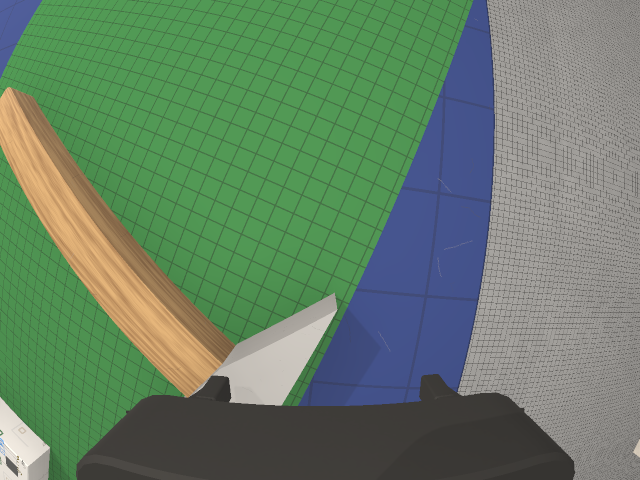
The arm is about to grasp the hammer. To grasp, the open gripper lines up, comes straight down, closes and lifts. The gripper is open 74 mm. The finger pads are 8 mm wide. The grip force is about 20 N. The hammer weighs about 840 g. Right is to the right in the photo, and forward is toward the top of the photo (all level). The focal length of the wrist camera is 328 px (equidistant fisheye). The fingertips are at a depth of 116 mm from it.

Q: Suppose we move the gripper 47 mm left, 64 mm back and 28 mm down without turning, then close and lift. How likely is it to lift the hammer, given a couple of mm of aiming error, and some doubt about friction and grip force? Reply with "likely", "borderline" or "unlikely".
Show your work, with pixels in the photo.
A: Open fingertips: [177, 450] and [306, 463]
Their height above the table: 13 mm
Way in: clear.
The fingers overlap it by 19 mm from their tips.
They meet a corner or a slope.
That's too steep for friction to hold.
Answer: unlikely

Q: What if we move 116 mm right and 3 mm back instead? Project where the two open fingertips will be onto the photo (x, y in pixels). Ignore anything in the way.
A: [509, 383] and [616, 356]

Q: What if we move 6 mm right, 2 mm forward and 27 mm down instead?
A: [256, 359] and [416, 356]

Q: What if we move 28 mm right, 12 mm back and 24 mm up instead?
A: [298, 454] and [504, 433]
